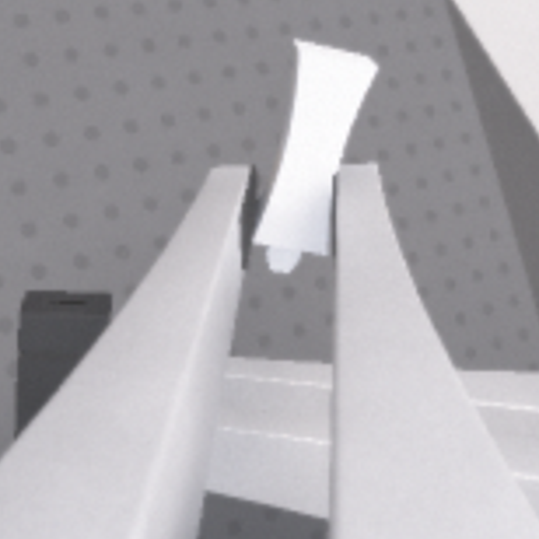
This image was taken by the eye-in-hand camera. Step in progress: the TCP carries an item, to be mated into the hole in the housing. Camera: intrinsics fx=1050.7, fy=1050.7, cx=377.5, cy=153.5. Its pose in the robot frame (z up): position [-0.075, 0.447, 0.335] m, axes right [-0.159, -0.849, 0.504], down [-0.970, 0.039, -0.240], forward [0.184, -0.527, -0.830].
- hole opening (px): (67, 302)
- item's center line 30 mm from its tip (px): (326, 83)
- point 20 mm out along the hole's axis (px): (72, 179)
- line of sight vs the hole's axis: 65.3 deg
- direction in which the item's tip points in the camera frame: [-0.26, 0.94, 0.23]
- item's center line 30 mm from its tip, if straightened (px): (299, 79)
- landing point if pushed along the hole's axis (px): (273, 325)

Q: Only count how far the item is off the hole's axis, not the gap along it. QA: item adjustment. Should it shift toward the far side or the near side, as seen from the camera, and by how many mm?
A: Far side, 5 mm

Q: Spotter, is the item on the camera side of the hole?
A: Yes

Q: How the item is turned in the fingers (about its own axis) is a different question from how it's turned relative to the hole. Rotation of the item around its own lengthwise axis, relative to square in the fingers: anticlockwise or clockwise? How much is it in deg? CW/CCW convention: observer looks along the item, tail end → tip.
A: Hard to tell from this view: somewhere between 12.0 deg clockwise and 37.0 deg anticlockwise. I'd look again from closer, or from another side.

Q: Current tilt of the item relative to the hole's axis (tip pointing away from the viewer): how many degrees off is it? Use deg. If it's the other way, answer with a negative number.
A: -0.5

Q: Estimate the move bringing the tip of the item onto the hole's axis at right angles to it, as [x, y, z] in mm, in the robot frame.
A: [8.5, 27.3, -14.3]

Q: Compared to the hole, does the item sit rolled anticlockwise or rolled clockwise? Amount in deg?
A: Unclear from this view: somewhere between 36.0 deg clockwise and 12.0 deg anticlockwise. I'd look again from closer, or from another side.

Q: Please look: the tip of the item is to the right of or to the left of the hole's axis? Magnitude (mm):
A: right, 32 mm

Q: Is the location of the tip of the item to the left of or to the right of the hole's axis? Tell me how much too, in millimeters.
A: right, 32 mm

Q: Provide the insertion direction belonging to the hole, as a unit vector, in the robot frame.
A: [-0.86, 0.00, -0.51]

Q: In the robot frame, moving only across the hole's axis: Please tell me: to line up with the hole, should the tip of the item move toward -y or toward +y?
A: +y

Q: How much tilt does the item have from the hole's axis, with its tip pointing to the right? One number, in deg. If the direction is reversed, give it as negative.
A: -8.0

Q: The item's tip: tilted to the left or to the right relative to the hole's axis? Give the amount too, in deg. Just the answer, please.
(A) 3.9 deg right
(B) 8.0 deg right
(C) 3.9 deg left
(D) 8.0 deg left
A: D

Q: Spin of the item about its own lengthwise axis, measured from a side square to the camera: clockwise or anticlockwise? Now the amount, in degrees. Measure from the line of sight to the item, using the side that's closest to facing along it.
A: Hard to tell from this view: somewhere between 3.0 deg clockwise and 46.0 deg anticlockwise. I'd look again from closer, or from another side.
